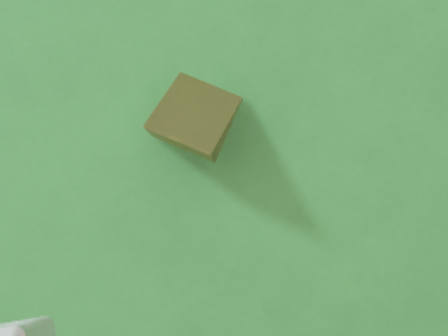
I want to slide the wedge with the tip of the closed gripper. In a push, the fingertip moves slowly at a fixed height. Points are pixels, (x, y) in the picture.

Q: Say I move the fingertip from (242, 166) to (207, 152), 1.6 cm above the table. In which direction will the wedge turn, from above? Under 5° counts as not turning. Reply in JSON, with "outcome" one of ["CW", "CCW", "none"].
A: {"outcome": "CW"}
